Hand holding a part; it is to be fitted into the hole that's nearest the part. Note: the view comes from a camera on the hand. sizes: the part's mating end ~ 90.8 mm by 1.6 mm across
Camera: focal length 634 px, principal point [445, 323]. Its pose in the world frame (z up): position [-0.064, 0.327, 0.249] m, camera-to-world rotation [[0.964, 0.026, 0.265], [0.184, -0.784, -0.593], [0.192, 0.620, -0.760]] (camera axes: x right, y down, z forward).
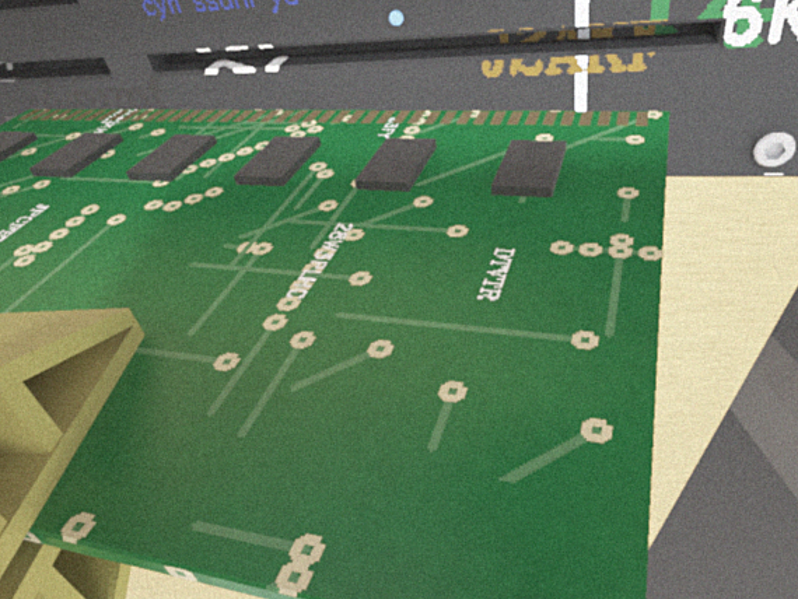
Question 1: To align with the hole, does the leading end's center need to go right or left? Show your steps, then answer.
Leading end at [302, 115], hole at [402, 51]
Gap along the axis ≈ 23.9 mm
Pushed straight in, it lands at [360, 52]
Its miss has a component of 42.4 px left
Scale that way ≈ 6.15 px/mm
Offset = 42.4 / 6.15 = 6.9 mm
Final answer: right
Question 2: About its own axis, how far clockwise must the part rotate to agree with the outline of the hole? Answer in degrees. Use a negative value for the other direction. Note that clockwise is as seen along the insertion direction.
-1
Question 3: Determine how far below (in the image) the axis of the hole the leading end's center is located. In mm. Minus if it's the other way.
+0.7
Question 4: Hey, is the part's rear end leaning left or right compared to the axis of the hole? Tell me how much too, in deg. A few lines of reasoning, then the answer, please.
Leading end at [302, 115]
30 mm back along its center line: [169, 243]
If it were straight, that would be at [184, 244]
The difference has a component of 16.3 px left
At about 9.48 px/mm, that's 16.3 / 9.48 = 1.7 mm
Its rear end leans asin(1.7 / 30) = 3° that way, so its leading end points right
Final answer: left, 3 degrees
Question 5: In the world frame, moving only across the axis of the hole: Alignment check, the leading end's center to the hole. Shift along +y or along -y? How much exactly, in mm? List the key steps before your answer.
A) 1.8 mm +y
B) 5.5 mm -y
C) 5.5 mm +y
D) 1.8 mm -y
Move right ≈ 6.9 mm, along [0.90, 0.16, 0.40]
Move down in the image ≈ -0.7 mm, along [0.20, -0.98, -0.05]
y: 6.9 × 0.16 + -0.7 × -0.98 = 1.8 mm
Final answer: A
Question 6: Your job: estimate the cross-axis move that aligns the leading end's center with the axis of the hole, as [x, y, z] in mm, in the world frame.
[6.1, 1.8, 2.8]
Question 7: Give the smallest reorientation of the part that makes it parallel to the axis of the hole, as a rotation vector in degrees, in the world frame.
[-1, 3, 0]
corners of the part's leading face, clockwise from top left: [42, 108], [648, 110], [647, 124], [47, 118]
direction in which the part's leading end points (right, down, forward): [0.27, -0.65, 0.71]
